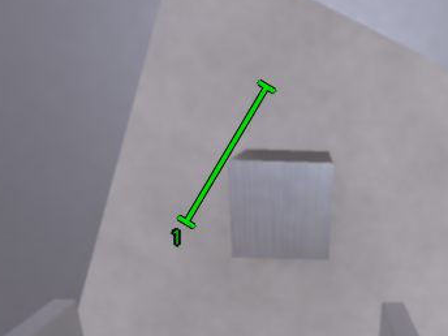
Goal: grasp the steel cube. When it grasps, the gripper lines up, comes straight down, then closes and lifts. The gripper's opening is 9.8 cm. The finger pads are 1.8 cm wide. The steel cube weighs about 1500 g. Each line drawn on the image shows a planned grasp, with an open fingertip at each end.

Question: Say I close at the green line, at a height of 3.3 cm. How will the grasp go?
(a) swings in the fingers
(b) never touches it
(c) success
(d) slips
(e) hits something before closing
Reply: d
